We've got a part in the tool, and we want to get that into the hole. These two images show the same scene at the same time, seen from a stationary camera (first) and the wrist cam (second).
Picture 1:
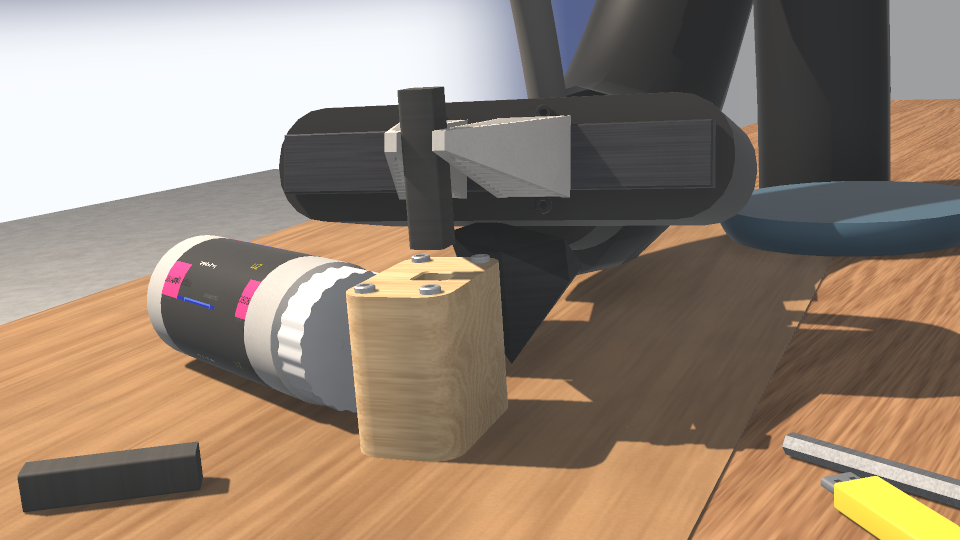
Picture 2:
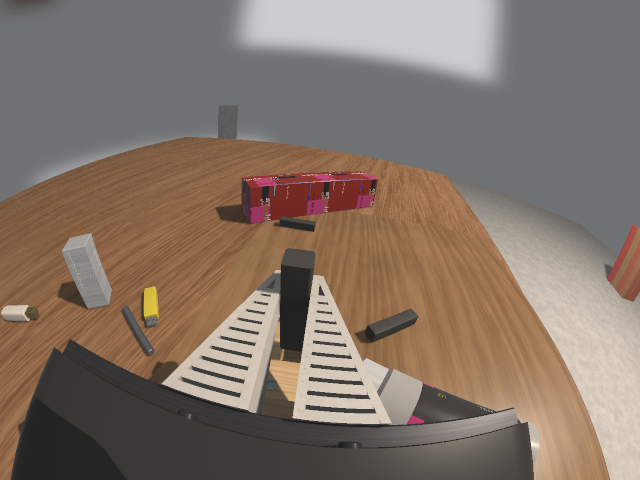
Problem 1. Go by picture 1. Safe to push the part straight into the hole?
Yes. It's lined up and straight, so guide it straight in.
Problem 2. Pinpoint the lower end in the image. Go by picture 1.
[432, 246]
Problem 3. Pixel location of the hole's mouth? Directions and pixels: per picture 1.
[435, 275]
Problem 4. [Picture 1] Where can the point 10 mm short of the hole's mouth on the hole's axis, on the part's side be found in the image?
[432, 238]
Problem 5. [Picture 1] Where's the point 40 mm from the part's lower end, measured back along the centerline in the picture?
[421, 91]
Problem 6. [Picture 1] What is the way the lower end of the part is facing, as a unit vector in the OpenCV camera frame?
[0.06, 0.98, 0.21]
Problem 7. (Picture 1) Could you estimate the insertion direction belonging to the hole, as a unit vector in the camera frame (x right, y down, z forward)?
[0.07, 0.98, 0.20]
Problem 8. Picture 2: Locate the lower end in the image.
[293, 341]
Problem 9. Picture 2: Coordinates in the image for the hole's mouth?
[292, 352]
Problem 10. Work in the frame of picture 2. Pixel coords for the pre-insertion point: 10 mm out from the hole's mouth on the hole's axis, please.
[293, 338]
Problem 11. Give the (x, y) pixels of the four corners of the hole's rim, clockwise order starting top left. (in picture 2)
[283, 341], [305, 344], [303, 363], [279, 359]
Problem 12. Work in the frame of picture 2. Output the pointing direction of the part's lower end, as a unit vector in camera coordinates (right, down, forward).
[-0.10, 0.87, 0.49]
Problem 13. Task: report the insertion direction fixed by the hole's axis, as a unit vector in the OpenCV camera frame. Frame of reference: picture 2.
[-0.11, 0.87, 0.49]
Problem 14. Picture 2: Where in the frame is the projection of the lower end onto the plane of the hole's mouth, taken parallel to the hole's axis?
[292, 352]
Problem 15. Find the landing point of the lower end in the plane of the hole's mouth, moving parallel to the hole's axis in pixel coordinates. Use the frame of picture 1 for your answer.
[435, 275]
